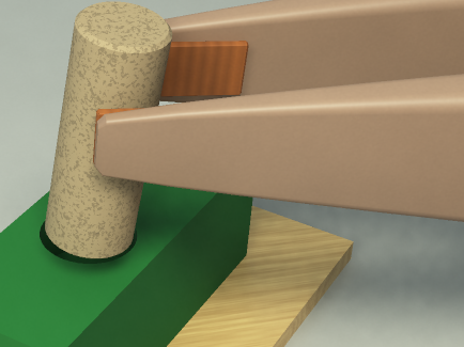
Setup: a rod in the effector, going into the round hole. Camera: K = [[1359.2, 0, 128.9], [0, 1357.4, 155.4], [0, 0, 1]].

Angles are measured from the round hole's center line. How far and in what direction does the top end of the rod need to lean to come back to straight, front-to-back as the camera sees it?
2° away from the camera

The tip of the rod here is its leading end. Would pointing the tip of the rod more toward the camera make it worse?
No

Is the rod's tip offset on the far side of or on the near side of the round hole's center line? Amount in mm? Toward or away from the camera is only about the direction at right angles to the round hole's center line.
near side, 12 mm

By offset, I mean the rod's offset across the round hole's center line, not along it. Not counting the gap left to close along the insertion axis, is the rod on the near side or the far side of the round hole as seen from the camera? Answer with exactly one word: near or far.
near

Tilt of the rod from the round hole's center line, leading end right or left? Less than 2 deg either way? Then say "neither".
left

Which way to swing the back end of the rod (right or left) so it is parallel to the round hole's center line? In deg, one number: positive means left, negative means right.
6

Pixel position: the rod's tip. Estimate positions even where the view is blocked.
[88, 233]

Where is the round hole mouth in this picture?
[88, 233]

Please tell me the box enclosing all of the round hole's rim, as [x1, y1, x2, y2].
[39, 205, 136, 263]

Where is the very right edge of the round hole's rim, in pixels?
[137, 235]

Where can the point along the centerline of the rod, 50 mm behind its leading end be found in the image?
[119, 49]

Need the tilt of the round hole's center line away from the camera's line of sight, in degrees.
54 deg

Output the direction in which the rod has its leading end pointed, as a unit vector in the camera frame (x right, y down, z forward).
[-0.15, 0.81, 0.56]

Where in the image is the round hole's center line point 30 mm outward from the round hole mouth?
[91, 129]

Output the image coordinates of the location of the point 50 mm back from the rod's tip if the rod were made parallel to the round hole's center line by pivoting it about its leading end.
[94, 44]

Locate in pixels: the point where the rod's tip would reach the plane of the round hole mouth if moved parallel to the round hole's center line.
[87, 262]
